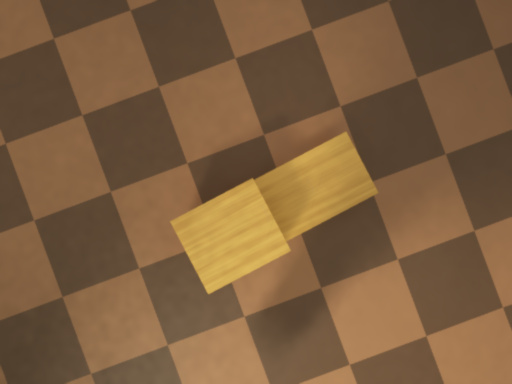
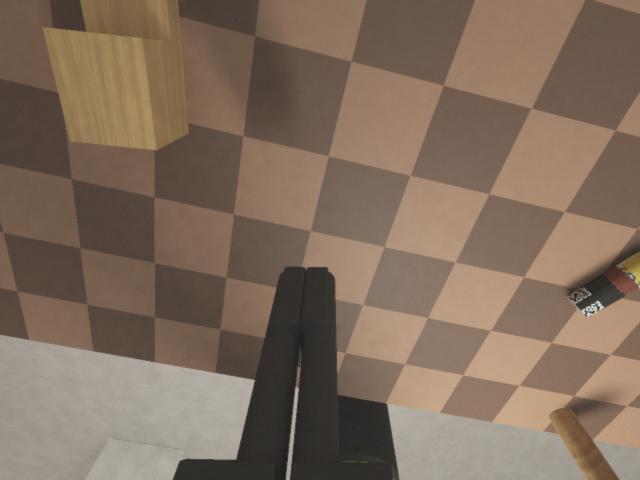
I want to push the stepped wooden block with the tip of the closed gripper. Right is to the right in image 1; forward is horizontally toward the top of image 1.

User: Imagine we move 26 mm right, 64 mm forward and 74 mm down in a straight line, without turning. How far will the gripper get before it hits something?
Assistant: All the way
